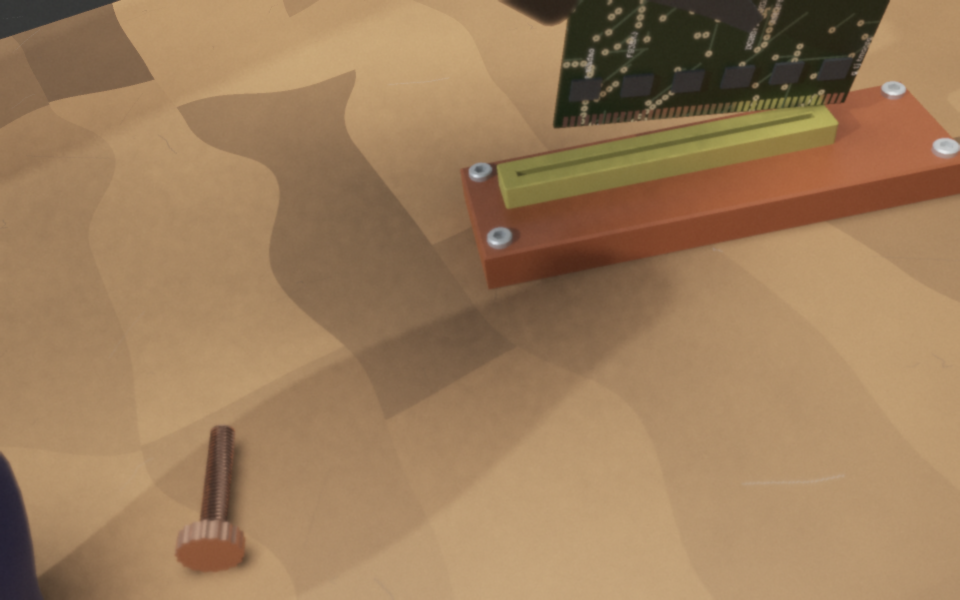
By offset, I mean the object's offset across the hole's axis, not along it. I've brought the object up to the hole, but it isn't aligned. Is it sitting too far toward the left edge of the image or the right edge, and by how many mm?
The right edge, 9.1 mm
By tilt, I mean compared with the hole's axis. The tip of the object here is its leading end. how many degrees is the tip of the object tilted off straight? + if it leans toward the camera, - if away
-4.5°
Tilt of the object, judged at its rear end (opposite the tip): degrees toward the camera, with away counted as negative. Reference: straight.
4.5°
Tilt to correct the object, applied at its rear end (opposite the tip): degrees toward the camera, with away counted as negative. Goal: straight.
-4.5°
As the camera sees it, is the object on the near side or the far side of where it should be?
the far side
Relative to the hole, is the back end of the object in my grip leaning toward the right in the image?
Yes
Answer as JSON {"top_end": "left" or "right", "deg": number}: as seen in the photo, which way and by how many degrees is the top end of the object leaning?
{"top_end": "right", "deg": 9.7}
